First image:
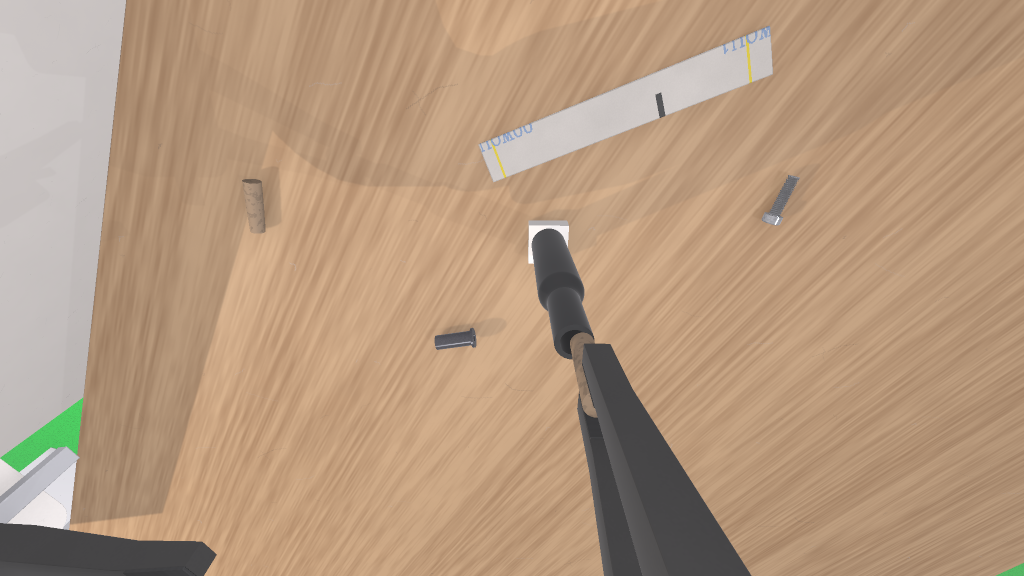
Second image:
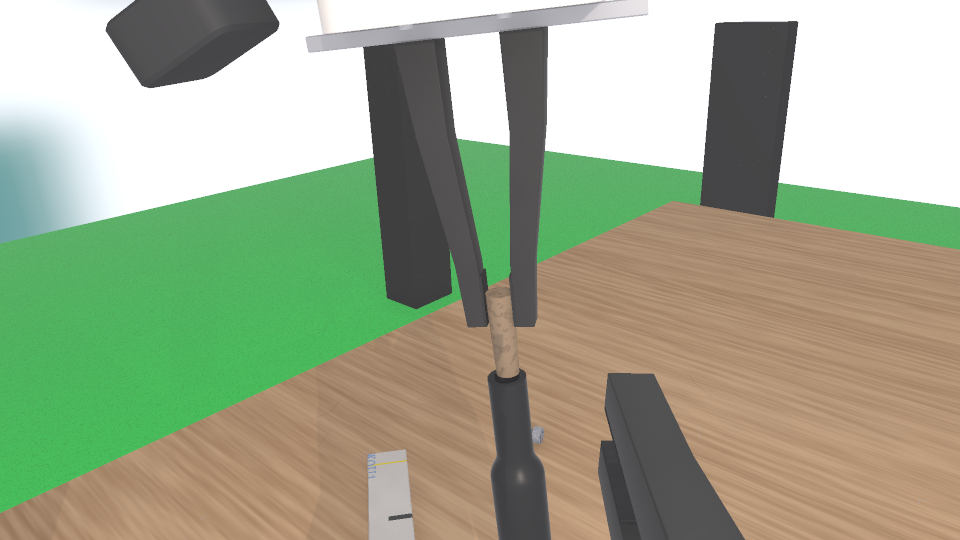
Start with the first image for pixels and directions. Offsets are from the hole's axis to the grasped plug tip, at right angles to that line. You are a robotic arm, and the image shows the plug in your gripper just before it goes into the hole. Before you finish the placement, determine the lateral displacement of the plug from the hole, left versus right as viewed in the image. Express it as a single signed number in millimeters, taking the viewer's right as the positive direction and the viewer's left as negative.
+3.0 mm
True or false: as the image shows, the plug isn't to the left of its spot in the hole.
True
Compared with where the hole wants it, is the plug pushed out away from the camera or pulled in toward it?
Pushed out
